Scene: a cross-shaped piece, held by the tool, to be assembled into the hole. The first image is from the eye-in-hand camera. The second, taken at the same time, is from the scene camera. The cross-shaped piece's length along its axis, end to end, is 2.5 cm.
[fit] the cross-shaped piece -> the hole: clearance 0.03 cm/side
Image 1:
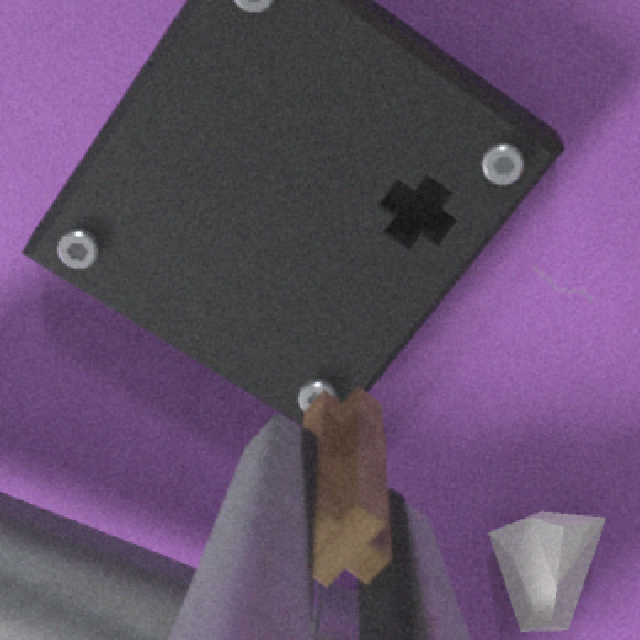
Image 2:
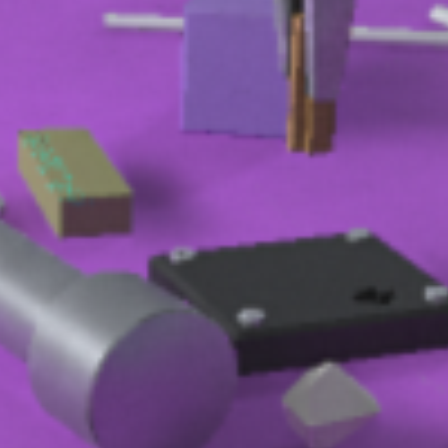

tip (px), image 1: (345, 422)
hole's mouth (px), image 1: (419, 213)
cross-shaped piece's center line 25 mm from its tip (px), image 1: (343, 544)
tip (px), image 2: (309, 150)
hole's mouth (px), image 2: (376, 296)
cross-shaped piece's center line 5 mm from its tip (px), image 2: (311, 124)
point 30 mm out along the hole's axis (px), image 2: (383, 148)
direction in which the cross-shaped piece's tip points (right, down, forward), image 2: [-0.05, 0.96, 0.29]
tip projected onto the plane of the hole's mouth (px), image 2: (304, 304)
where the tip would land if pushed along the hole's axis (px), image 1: (344, 302)

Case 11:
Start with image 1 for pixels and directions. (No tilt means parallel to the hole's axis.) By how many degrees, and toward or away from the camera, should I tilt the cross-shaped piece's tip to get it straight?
4 degrees, toward the camera.

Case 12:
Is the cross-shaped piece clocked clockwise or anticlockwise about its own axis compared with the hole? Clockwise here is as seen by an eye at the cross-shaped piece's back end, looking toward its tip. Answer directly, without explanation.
clockwise

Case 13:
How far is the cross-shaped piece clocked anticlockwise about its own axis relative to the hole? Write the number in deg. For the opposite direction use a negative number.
-4

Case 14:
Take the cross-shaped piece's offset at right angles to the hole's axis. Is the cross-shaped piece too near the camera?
No

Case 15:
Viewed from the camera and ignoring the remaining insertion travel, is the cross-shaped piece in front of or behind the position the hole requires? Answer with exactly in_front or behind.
behind
